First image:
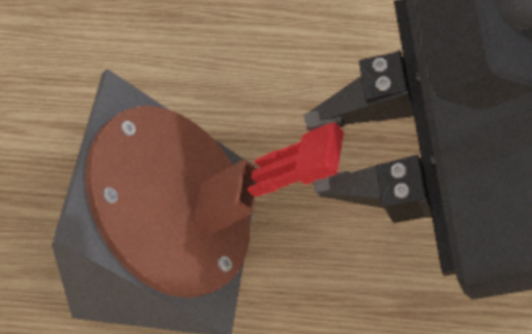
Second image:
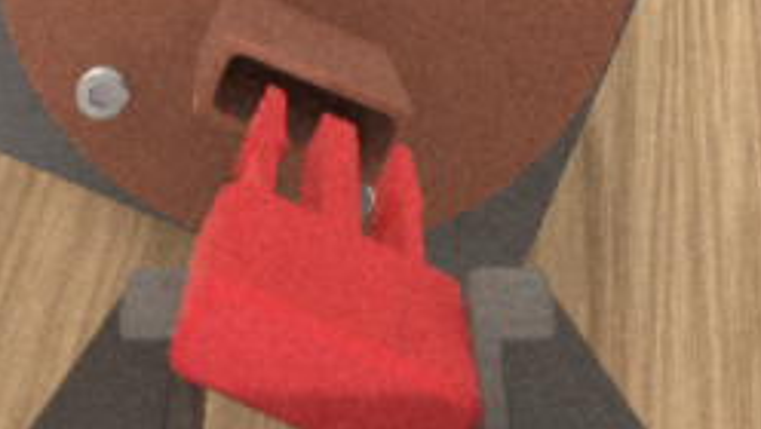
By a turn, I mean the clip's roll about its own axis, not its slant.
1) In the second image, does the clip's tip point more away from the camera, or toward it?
away
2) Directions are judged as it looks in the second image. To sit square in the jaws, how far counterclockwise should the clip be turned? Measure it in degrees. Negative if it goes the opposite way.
+25.6
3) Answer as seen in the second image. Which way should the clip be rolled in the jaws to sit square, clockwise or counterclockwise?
counterclockwise
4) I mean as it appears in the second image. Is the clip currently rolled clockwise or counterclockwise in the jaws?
clockwise
